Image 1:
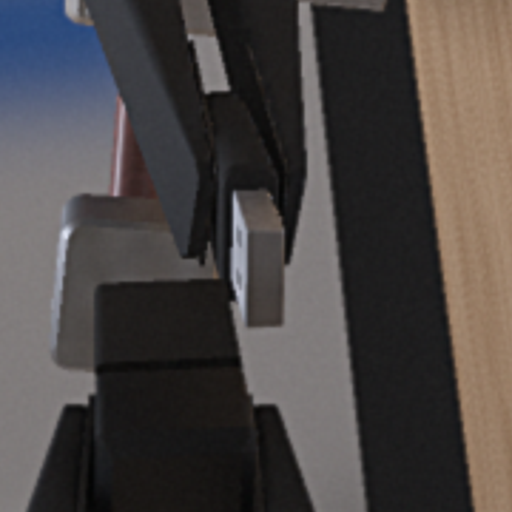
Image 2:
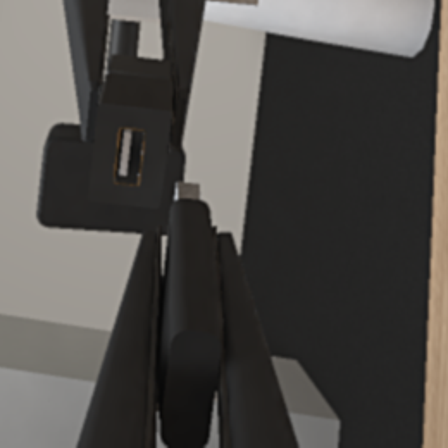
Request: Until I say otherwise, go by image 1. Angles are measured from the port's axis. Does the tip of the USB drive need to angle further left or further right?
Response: Further left

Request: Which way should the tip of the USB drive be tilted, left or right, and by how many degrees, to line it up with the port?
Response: Left, 2 degrees

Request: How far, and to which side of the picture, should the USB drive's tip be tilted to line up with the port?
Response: 2° to the left

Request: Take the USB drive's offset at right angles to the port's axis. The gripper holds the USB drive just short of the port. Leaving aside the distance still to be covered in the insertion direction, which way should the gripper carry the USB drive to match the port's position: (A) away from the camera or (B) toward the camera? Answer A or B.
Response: A

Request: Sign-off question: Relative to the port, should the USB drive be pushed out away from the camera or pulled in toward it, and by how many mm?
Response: Out away from the camera, 6.2 mm

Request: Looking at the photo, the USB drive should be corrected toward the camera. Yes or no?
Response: No

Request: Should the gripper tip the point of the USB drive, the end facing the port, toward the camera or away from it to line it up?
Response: Away from it

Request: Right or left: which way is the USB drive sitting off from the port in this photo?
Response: right

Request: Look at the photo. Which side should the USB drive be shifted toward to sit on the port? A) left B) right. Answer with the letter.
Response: A
